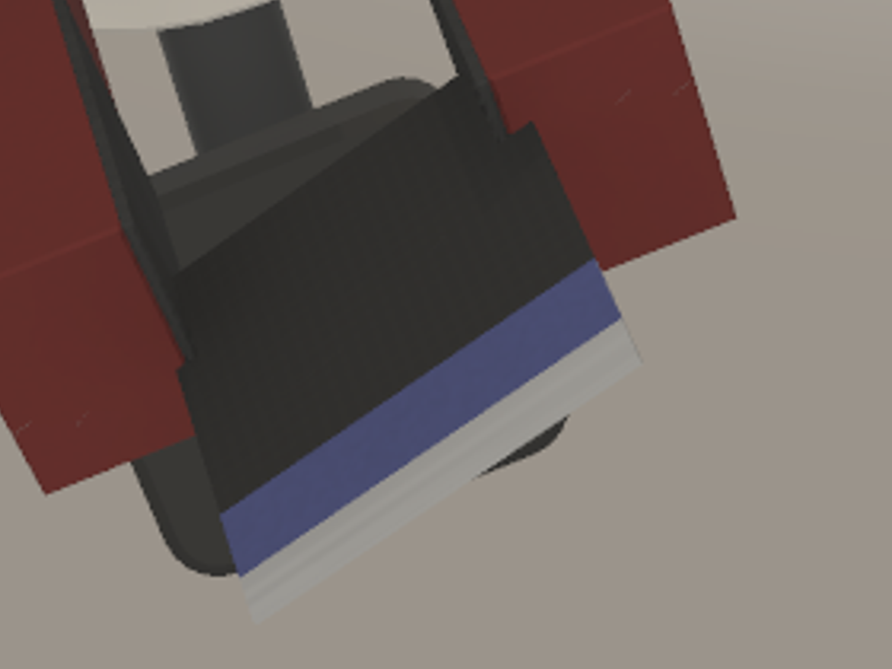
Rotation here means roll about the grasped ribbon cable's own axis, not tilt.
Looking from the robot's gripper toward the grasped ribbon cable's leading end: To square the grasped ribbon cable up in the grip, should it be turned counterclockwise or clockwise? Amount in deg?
counterclockwise, 17 deg
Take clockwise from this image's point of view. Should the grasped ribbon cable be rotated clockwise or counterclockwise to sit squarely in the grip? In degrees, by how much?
clockwise, 17 deg
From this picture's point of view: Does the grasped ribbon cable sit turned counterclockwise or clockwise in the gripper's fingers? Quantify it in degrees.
counterclockwise, 17 deg
